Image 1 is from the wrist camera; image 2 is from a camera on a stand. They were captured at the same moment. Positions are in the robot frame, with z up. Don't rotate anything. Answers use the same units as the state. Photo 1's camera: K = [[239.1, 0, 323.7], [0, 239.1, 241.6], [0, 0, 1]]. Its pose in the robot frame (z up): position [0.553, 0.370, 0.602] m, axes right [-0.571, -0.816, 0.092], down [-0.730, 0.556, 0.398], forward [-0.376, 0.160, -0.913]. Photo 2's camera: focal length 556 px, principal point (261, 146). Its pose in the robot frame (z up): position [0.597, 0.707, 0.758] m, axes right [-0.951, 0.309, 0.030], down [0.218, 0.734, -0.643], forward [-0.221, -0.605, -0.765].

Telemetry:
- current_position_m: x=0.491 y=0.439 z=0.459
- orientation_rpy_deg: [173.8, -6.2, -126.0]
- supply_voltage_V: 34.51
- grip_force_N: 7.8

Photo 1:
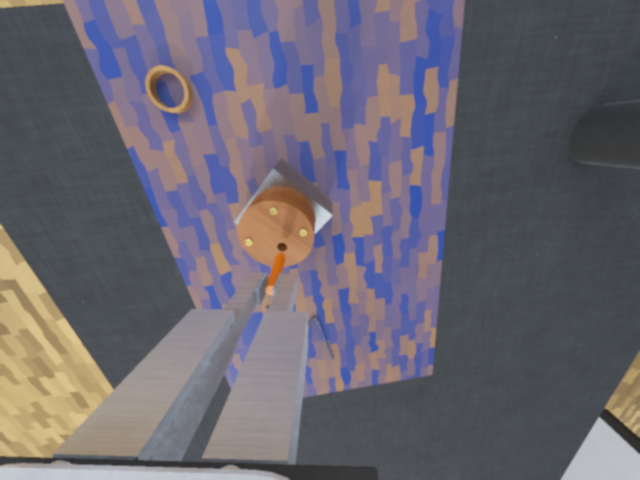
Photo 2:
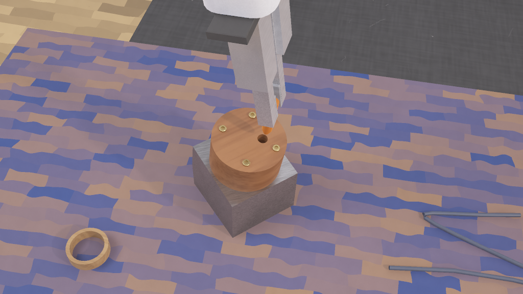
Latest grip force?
7.8 N
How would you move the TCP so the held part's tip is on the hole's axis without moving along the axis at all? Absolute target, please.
x=0.493 y=0.439 z=0.459
